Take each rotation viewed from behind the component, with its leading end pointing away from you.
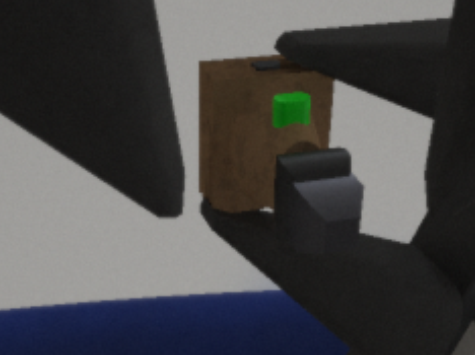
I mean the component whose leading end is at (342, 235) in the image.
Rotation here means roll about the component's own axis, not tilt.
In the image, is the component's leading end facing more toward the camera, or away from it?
toward
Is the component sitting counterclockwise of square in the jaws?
no
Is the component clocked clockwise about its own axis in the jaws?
yes
